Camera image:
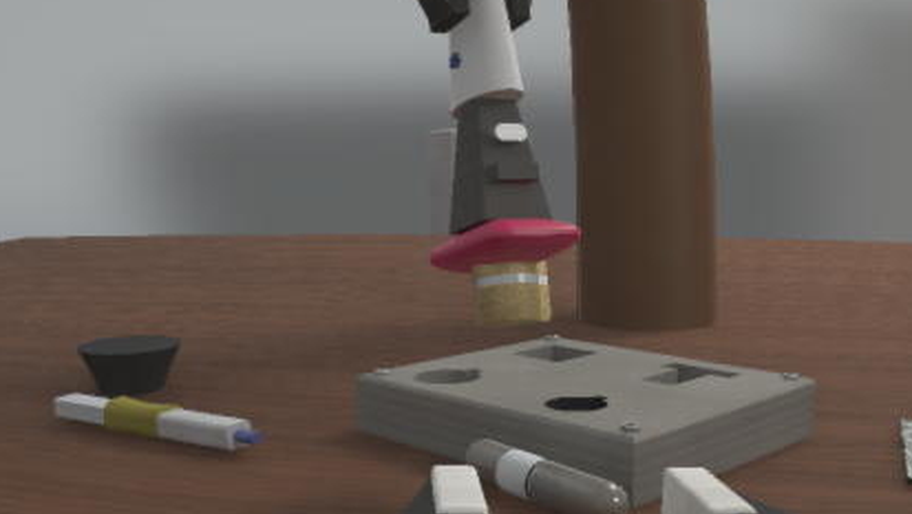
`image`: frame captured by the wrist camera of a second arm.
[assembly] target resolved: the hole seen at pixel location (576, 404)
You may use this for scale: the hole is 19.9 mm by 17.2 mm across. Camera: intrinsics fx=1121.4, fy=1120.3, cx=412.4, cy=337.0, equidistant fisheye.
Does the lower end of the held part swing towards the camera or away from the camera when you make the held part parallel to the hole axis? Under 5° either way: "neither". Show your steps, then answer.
If it were straight, the held part would be seen about 80° from end-on
It's seen about 94° from end-on
Its rear end leans 94 - 80 = 14° away from the camera, so its lower end points towards the camera
Answer: Away

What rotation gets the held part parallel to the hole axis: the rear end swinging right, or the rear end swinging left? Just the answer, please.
Right

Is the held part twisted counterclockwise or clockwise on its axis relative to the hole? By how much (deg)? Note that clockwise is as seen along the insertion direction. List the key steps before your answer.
Across its lower end, its midline runs from (478, 325) to (541, 321)
Matched to the hole, that would run from (484, 324) to (535, 322)
So it's rolled about 17° clockwise
Answer: Clockwise, 17°

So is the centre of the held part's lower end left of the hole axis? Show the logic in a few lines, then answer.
Lower end at (510, 323), hole at (576, 404)
Gap along the axis ≈ 22.5 mm
Pushed straight in, it lands at (511, 408)
Its miss has a component of 65.0 px left
Scale that way ≈ 3.8 px/mm
Offset = 65.0 / 3.8 = 17.1 mm
Answer: Yes

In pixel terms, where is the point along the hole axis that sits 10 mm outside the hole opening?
(576, 367)

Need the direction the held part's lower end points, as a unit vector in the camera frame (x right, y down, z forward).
[0.09, 0.99, -0.07]

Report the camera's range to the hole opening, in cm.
29.8 cm
